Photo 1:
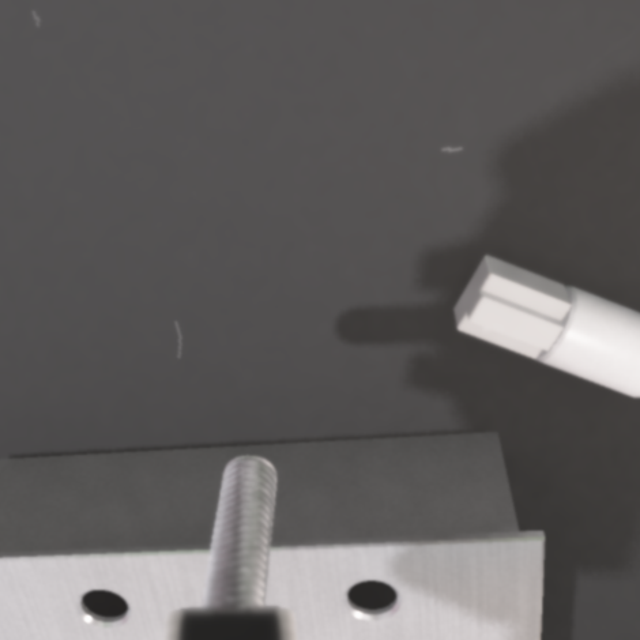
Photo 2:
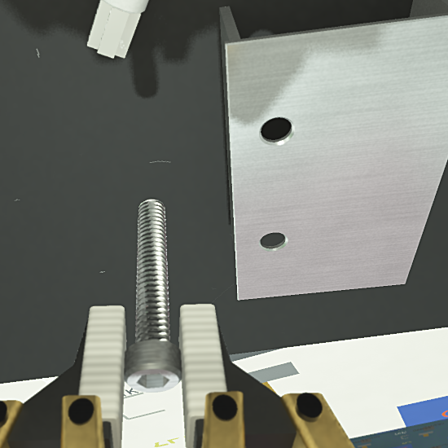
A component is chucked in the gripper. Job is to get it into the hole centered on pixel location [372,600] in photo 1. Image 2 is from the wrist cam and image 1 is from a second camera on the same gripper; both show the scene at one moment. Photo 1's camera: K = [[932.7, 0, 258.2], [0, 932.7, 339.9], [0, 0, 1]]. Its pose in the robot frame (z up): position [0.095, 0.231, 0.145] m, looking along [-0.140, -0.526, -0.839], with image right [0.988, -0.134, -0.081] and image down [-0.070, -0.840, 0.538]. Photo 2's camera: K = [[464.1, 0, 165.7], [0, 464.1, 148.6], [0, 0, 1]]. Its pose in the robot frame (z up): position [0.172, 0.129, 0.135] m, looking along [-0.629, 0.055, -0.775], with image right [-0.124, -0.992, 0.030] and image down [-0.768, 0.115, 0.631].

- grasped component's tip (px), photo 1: (250, 473)
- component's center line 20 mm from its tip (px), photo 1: (237, 575)
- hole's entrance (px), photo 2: (276, 131)
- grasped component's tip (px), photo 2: (151, 207)
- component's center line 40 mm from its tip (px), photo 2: (152, 336)
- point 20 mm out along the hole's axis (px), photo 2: (294, 179)
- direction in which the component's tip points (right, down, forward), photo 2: [-0.03, -0.63, 0.78]
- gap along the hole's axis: 9.3 mm
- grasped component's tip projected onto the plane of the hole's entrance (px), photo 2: (151, 185)
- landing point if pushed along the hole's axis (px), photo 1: (255, 434)

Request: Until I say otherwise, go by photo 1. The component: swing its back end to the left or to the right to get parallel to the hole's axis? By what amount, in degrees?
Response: 0°

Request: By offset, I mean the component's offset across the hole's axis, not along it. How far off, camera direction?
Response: 35.7 mm too close to the camera.

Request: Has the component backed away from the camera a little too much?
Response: No

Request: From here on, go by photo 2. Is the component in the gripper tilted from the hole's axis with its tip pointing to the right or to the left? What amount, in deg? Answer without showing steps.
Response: 0°
